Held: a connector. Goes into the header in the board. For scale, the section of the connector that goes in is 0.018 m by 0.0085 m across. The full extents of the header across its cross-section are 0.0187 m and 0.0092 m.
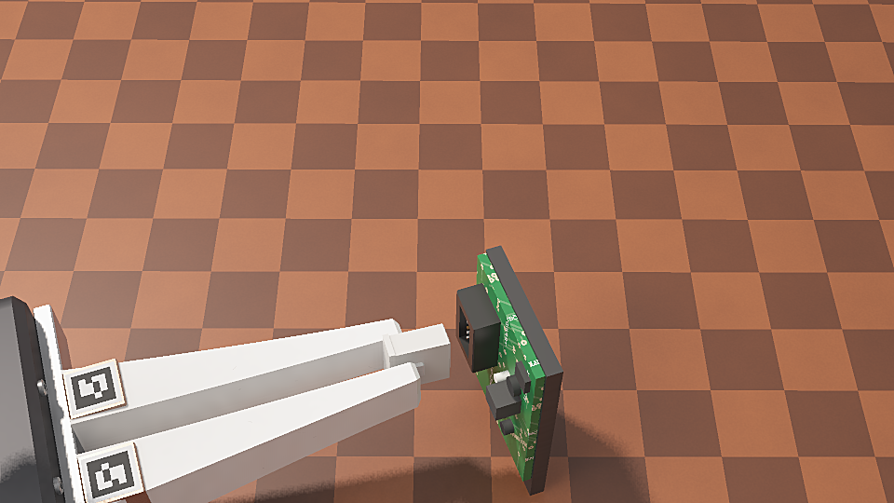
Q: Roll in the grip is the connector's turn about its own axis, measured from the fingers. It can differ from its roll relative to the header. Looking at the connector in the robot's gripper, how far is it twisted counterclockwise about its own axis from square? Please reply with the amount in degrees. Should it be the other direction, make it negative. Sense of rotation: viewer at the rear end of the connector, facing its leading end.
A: +5
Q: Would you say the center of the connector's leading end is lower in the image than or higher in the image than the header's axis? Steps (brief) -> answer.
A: Leading end at [446, 350], header at [464, 332]
Gap along the axis ≈ 7.0 mm
Pushed straight in, it lands at [466, 344]
Its miss has a component of 12.3 px down in the image
Scale that way ≈ 3.07 px/mm
Offset = 12.3 / 3.07 = 4.0 mm
=> Lower
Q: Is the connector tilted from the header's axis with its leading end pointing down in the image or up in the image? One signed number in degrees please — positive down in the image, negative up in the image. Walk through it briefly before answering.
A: Leading end at [446, 350]
20 mm back along its center line: [387, 364]
If it were straight, that would be at [388, 368]
The difference has a component of 3.9 px up in the image
At about 3.12 px/mm, that's 3.9 / 3.12 = 1.2 mm
Its rear end leans asin(1.2 / 20) = 3° that way, so its leading end points down in the image
=> +3
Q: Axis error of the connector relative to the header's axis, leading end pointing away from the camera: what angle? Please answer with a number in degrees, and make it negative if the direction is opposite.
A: 0
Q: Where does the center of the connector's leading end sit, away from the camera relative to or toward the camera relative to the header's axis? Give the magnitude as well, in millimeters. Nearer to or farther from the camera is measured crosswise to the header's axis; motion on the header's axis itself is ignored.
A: Away, 1.3 mm
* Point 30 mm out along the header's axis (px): [376, 358]
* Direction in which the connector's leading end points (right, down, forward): [0.96, -0.20, 0.20]
